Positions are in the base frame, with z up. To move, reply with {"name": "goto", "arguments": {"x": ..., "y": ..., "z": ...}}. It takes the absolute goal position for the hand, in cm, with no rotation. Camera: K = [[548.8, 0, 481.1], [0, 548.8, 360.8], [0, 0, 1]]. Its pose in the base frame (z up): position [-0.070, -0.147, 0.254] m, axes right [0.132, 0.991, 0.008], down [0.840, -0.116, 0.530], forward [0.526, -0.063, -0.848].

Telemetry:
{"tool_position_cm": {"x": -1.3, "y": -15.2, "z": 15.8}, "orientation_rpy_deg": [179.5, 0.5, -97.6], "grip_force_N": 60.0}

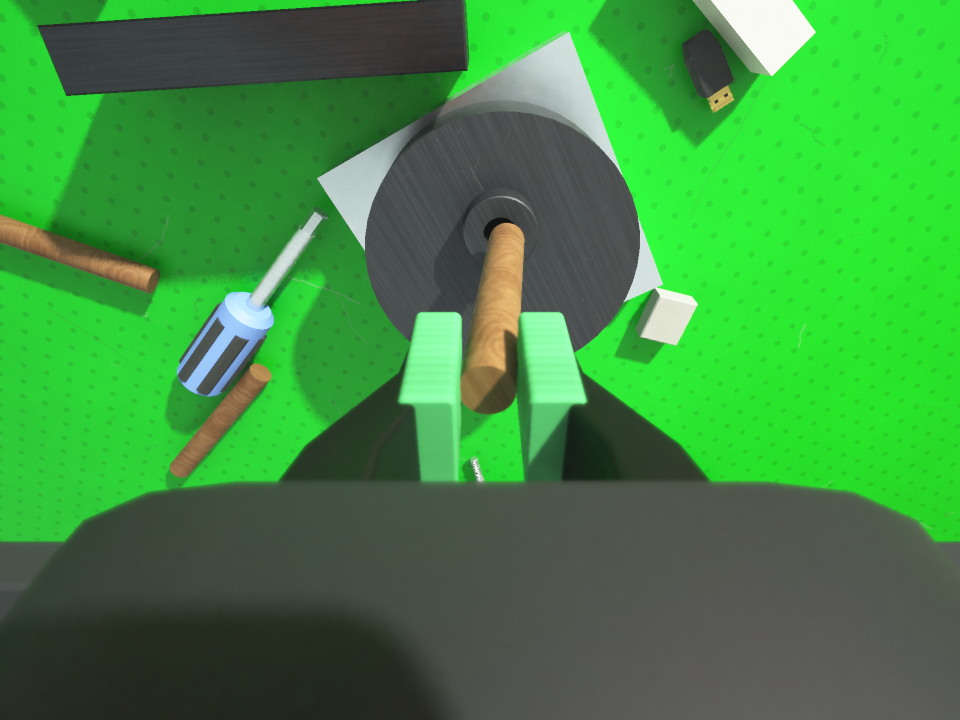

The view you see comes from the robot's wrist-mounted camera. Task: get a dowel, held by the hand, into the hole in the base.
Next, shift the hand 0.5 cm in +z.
{"name": "goto", "arguments": {"x": -1.3, "y": -15.2, "z": 16.3}}
